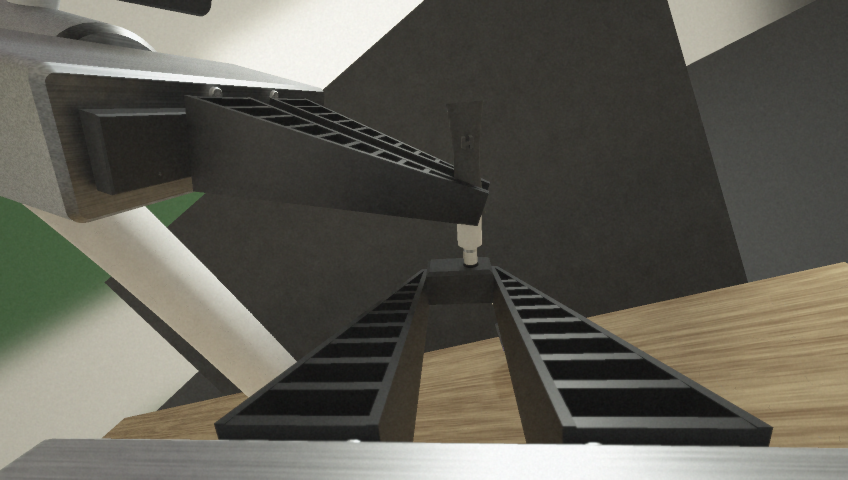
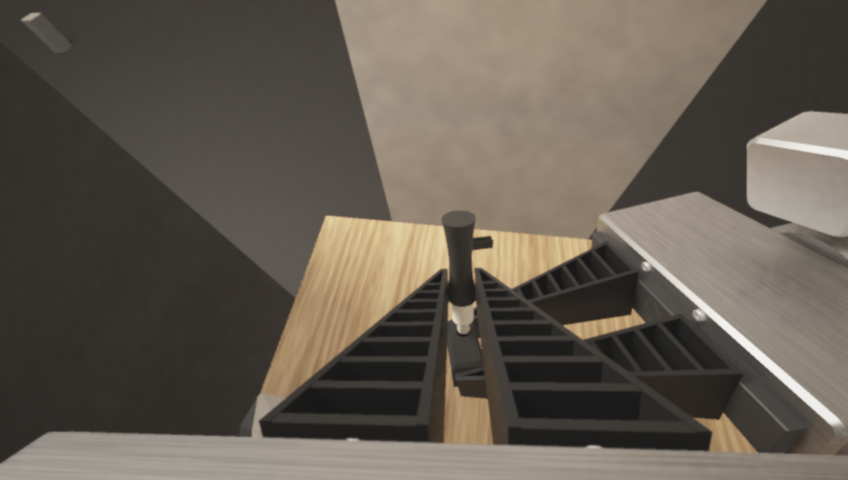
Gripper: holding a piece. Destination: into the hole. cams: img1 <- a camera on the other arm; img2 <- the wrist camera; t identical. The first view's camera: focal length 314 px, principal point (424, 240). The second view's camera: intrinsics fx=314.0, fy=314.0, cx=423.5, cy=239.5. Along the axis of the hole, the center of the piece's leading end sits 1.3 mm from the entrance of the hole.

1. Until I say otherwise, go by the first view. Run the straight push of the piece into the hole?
Yes. It's lined up and straight, so guide it straight in.
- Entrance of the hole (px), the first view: (470, 264)
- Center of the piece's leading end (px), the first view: (470, 262)
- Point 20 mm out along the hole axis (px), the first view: (469, 222)
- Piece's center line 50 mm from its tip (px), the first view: (466, 146)
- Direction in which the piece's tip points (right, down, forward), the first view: [0.09, 0.92, 0.37]
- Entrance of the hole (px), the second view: (463, 331)
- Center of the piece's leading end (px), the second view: (463, 329)
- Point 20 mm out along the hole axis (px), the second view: (461, 303)
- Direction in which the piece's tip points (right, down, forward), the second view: [0.10, 0.84, 0.54]
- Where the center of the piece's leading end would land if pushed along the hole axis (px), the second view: (463, 331)
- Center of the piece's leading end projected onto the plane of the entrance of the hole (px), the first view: (470, 264)
